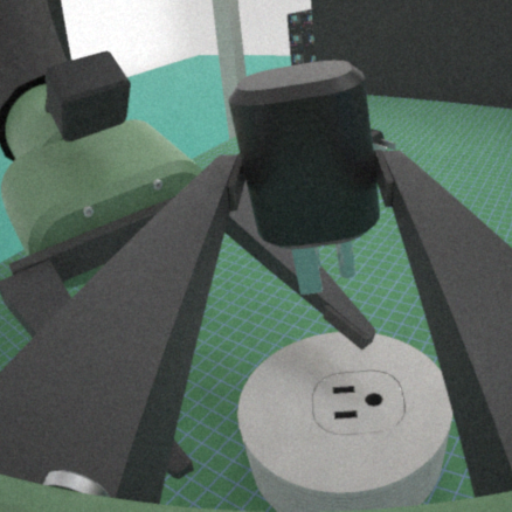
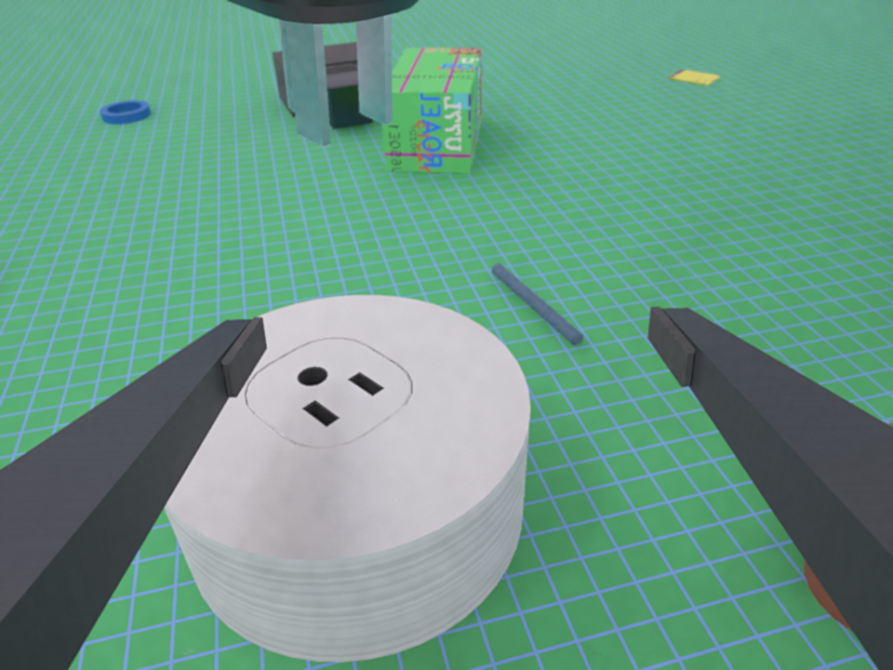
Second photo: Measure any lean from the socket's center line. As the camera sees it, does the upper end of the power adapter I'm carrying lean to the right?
Yes

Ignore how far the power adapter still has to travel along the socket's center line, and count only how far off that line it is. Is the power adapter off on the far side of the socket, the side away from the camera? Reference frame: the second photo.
No

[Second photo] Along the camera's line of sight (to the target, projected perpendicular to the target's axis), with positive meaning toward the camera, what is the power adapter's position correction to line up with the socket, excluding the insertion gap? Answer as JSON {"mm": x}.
{"mm": -5.4}

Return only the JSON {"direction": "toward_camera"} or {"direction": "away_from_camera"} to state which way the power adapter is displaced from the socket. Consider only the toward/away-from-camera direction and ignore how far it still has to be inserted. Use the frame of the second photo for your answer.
{"direction": "toward_camera"}

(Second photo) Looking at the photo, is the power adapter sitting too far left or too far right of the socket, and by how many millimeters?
Too far right, 6.7 mm

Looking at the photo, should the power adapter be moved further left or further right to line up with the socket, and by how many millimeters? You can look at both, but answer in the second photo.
Further left, 6.7 mm

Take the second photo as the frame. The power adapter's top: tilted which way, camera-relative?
Toward the camera.

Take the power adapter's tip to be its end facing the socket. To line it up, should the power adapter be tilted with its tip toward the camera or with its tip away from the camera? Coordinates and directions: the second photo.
Tilt it 4° with its tip toward the camera.
